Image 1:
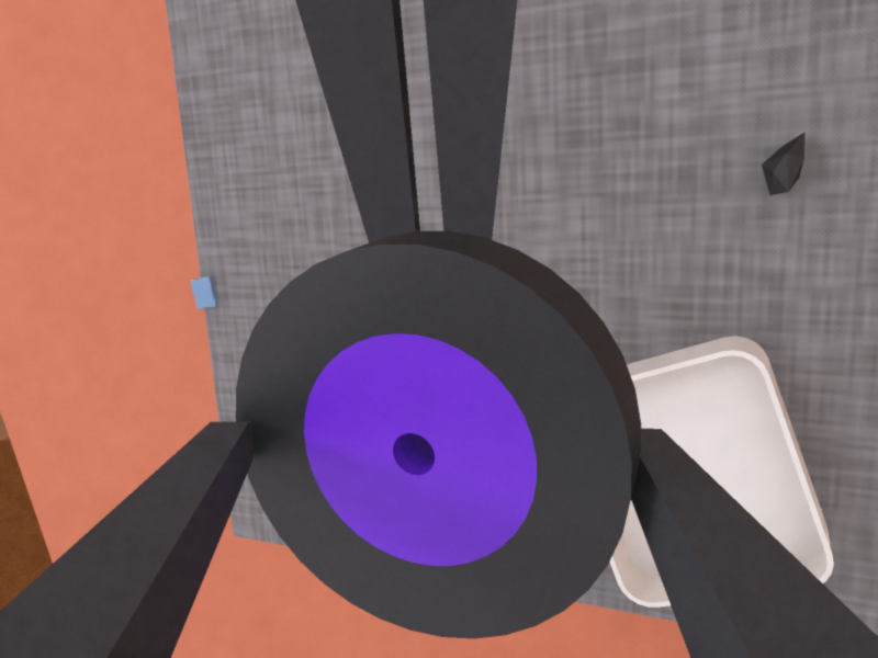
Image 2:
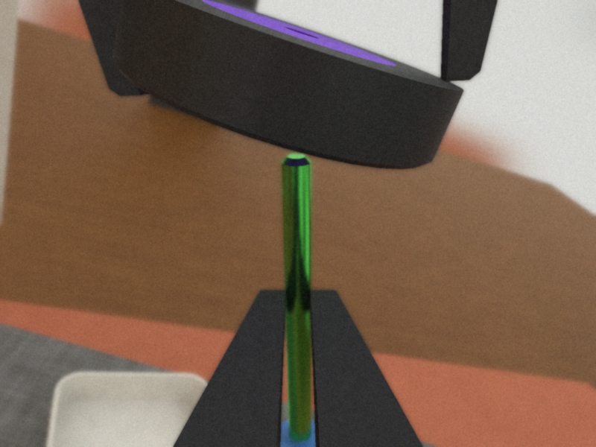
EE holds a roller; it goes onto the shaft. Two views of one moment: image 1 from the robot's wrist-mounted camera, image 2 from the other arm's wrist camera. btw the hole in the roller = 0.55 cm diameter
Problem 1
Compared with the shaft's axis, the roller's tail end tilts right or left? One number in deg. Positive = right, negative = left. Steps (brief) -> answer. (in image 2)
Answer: Leading end at (280, 104)
10 mm back along its center line: (299, 40)
If it were straight, that would be at (278, 37)
The difference has a component of 20.5 px right
At about 6.62 px/mm, that's 20.5 / 6.62 = 3.1 mm
Its tail end leans asin(3.1 / 10) = 18° that way, so its leading end points left
So: +18

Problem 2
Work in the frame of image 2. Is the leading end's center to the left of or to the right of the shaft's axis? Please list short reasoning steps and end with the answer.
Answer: Leading end at (280, 104), shaft at (296, 156)
Gap along the axis ≈ 9.3 mm
Pushed straight on, it lands at (282, 161)
Its miss has a component of 14.1 px left
Scale that way ≈ 5.89 px/mm
Offset = 14.1 / 5.89 = 2.4 mm
So: left

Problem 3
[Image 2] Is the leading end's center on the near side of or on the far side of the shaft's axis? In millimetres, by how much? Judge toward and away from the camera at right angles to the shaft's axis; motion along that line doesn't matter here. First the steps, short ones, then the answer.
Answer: Image 2: leading end at (280, 104), shaft at (296, 156)
Image 1: leading end at (445, 419), shaft at (434, 413)
Let g be the gap along the axis, d the offset away from image 2's camera, and s the offset to the right in image 2
s ≈ -2.4 mm
In image 2 it looks 8.2 mm out along the axis: 0.96 g + 0.27 d = 8.2
In image 1 it looks 0.4 mm out along the axis: 0.39 g + 0.9 d + 0.22 s = 0.4
Solving: g = 9.4 mm, d = -3.0 mm
So: 3.0 mm to the near side

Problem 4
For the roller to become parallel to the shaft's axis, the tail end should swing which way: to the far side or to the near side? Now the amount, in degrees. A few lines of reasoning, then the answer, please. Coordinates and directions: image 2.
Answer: If it were straight, the roller would be seen about 80° from end-on
It's seen about 79° from end-on
Its tail end leans 80 - 79 = 1° to the near side, so its leading end points to the far side
So: 1° to the far side
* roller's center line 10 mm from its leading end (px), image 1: (417, 450)
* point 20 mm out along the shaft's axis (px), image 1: (425, 477)
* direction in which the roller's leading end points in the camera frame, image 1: [0.36, -0.27, 0.90]
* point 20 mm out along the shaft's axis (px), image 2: (294, 31)
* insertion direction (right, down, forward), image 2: [0.01, 0.92, 0.40]
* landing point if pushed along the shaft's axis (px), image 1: (448, 393)

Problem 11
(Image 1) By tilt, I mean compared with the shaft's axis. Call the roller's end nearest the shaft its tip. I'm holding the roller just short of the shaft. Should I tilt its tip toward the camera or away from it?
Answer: Away from the camera.

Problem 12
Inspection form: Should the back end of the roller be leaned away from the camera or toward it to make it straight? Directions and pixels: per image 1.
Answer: The back end should be leaned 3° toward the camera.
